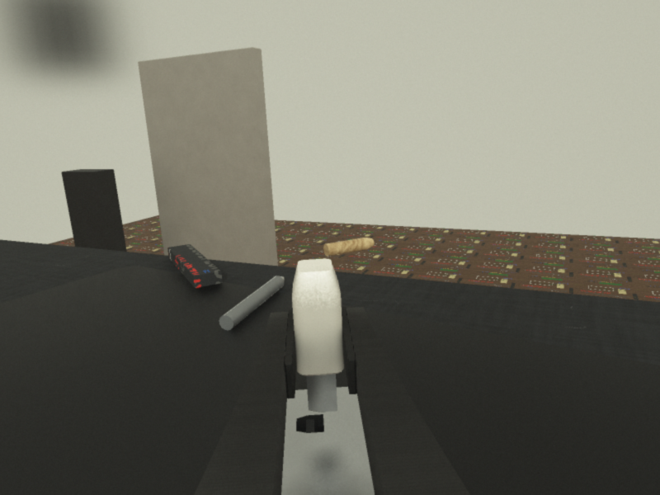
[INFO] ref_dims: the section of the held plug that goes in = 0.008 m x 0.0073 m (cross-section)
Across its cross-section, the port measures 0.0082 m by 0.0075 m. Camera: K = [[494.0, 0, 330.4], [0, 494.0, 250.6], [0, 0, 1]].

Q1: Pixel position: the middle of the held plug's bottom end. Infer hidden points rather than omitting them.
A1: (322, 403)
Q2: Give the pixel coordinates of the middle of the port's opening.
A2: (310, 423)
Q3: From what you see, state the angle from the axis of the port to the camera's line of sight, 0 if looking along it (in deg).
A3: 56.0
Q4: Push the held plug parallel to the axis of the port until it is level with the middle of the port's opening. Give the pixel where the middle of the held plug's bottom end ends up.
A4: (324, 433)
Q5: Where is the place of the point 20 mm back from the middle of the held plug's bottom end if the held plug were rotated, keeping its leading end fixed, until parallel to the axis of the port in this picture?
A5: (318, 332)
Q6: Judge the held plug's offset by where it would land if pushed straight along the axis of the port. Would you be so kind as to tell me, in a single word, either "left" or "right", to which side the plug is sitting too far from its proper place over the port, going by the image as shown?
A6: right
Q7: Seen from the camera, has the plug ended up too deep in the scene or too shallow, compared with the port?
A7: Too shallow
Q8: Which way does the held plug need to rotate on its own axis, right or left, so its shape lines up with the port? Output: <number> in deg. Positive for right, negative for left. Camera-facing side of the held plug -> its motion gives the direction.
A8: 0.0
